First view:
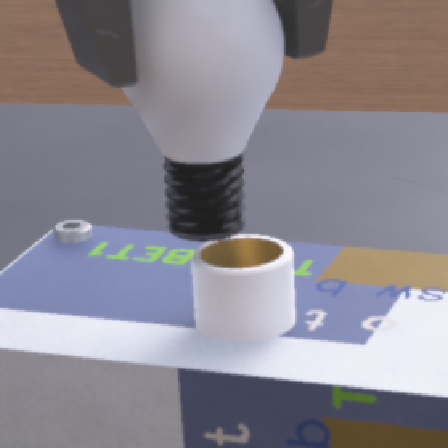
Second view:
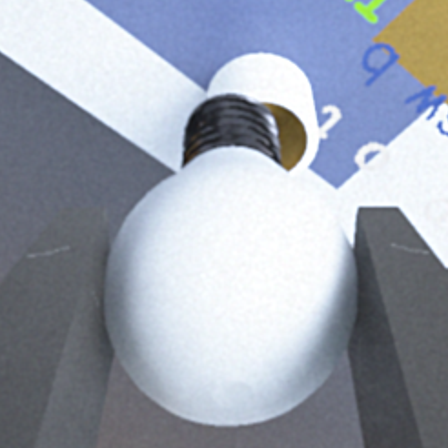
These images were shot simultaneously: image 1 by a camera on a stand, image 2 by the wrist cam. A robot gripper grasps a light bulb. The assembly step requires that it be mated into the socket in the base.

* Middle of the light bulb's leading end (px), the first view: (206, 227)
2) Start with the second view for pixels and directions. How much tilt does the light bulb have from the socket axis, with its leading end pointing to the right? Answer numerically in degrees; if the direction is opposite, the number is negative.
-1
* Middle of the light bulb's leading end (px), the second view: (231, 130)
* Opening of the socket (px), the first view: (241, 252)
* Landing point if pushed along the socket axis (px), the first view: (207, 249)
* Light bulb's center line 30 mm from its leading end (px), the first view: (197, 21)
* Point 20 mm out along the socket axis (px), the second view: (266, 242)
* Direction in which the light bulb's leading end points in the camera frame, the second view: [-0.07, -0.48, 0.87]
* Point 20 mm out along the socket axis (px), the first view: (234, 118)
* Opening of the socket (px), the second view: (261, 142)
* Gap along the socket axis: 3 mm
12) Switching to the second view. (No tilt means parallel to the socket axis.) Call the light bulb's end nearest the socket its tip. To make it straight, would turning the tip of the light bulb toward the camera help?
No
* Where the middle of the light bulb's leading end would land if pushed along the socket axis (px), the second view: (231, 117)
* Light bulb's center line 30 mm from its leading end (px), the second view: (232, 315)
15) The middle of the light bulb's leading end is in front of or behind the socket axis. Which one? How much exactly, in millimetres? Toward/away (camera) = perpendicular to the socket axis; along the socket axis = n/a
In front, 4 mm
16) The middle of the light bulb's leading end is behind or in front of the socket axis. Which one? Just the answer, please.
In front
